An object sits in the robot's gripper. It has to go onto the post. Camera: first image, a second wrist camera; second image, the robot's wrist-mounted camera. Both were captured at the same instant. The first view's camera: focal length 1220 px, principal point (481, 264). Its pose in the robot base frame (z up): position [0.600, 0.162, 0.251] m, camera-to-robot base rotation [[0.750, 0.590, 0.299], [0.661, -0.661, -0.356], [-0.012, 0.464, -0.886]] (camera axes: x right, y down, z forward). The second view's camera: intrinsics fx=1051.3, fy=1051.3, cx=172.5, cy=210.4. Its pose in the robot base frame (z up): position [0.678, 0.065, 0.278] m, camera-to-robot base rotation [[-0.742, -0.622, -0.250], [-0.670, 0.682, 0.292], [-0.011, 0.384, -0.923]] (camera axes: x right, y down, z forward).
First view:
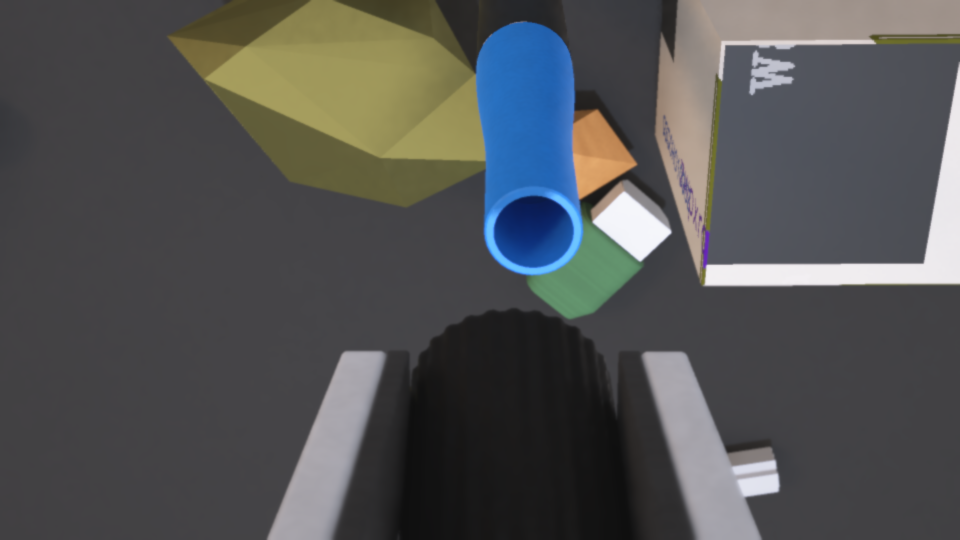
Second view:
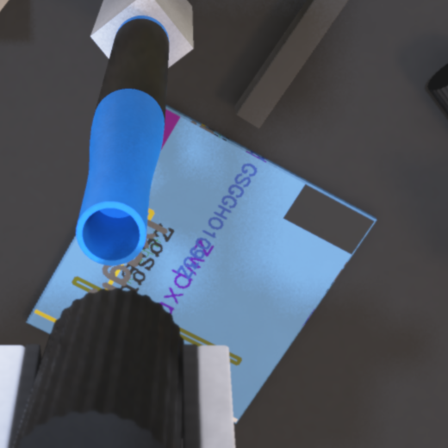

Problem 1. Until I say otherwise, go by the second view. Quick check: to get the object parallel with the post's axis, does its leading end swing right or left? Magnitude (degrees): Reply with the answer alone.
2° left
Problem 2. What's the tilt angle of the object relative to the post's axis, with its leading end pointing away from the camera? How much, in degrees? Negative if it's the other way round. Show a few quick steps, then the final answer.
Leading end at (116, 351)
20 mm back along its center line: (102, 431)
If it were straight, that would be at (105, 446)
The difference has a component of 13.7 px towards the camera
At about 7.82 px/mm, that's 13.7 / 7.82 = 1.8 mm
Its tail end leans asin(1.8 / 20) = 5° that way, so its leading end points away from the camera
Answer: 5
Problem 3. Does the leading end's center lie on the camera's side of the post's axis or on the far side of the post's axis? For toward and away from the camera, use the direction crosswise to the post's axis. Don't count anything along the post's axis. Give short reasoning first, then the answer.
The second view: leading end at (116, 351), post at (111, 234)
The first view: leading end at (510, 390), post at (533, 232)
Let g be the gap along the axis, d the offset away from the second view's camera, and s the offset to the right in the second view
s ≈ 3.0 mm
In the second view it looks 14.4 mm out along the axis: 0.41 g + 0.91 d - 0.02 s = 14.4
In the first view it looks 13.4 mm out along the axis: 0.44 g - 0.88 d - 0.18 s = 13.4
Solving: g = 33.4 mm, d = 0.8 mm
Answer: Far side
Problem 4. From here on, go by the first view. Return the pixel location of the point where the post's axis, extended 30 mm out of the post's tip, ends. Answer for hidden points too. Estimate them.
(542, 382)
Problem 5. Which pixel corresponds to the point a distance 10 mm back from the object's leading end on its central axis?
(513, 470)
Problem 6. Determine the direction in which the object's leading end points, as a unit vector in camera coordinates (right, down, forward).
[0.00, -0.54, 0.84]
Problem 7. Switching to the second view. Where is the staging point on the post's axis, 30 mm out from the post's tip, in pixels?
(95, 329)
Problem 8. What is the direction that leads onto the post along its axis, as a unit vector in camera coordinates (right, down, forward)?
[0.01, -0.38, 0.92]
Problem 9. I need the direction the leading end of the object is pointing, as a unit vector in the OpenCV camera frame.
[0.03, -0.30, 0.95]
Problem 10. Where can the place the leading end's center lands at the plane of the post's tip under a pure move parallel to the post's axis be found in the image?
(129, 242)
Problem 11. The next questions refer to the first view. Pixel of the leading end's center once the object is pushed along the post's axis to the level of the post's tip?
(507, 221)
